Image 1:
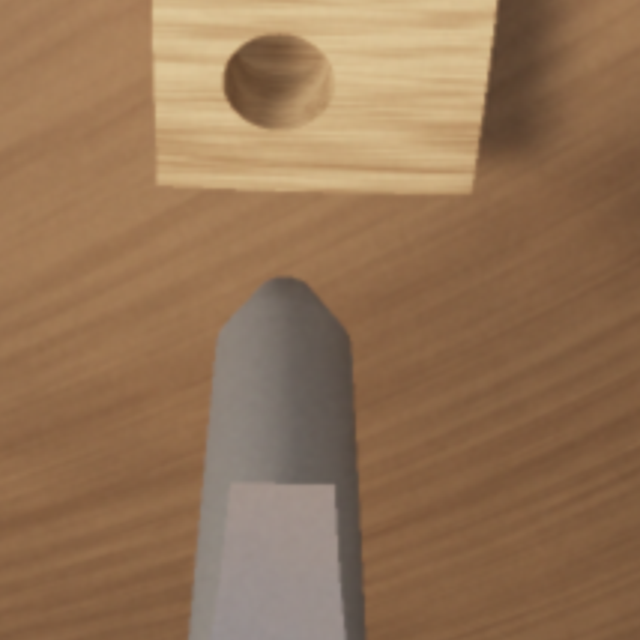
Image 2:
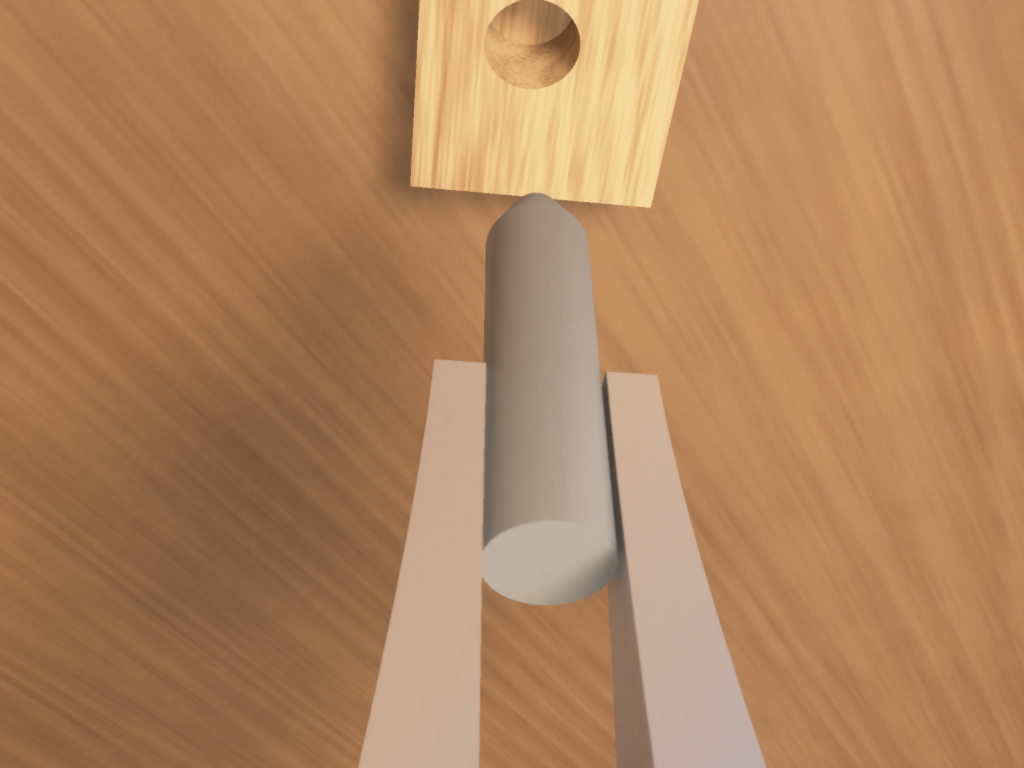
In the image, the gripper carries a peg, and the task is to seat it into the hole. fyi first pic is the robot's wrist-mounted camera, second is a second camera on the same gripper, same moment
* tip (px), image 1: [285, 297]
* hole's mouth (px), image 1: [278, 83]
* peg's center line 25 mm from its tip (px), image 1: [281, 451]
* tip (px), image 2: [535, 211]
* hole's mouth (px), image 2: [532, 45]
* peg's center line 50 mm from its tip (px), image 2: [544, 442]
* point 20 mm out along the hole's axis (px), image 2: [533, 97]
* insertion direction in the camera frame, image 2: [0.00, -0.69, 0.73]
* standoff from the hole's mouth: 52 mm
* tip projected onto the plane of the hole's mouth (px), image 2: [530, 54]
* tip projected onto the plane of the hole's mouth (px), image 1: [290, 83]
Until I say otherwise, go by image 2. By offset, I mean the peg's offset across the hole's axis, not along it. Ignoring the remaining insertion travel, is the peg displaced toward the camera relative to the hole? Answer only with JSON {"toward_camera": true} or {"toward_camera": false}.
{"toward_camera": false}
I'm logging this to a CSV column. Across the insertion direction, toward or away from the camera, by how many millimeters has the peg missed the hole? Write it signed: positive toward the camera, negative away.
-2
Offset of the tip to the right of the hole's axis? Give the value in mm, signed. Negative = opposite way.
0
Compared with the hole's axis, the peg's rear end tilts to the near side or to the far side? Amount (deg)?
0°
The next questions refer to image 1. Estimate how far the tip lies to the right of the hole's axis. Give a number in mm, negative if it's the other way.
2
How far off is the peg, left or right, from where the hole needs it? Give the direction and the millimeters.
2 mm right
